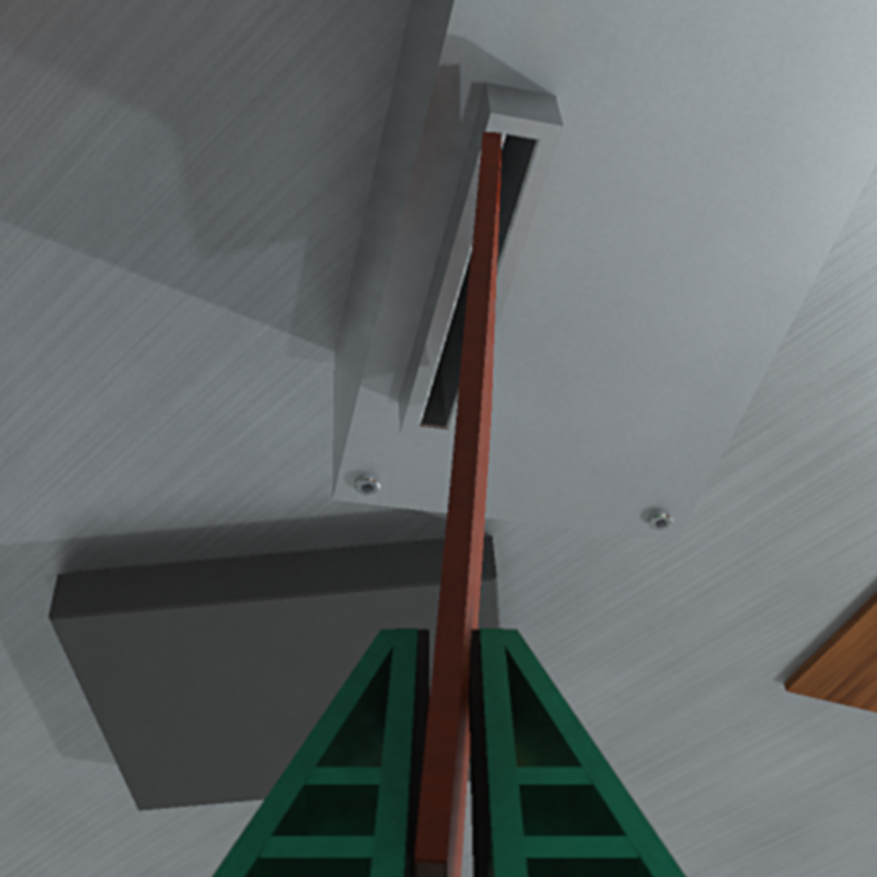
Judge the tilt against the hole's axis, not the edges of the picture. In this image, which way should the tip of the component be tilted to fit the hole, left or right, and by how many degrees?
Left, 8 degrees

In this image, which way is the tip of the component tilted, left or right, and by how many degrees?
Right, 8 degrees

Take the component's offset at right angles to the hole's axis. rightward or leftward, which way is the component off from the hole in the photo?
rightward

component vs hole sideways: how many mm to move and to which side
2 mm, left

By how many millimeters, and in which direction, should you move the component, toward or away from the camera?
7 mm away from the camera

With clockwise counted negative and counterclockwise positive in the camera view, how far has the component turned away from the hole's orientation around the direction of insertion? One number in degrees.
+13°

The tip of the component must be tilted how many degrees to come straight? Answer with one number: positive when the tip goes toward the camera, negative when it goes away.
-3°

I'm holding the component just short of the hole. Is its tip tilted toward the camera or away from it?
Toward the camera.

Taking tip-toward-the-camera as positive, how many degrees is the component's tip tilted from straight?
3 degrees
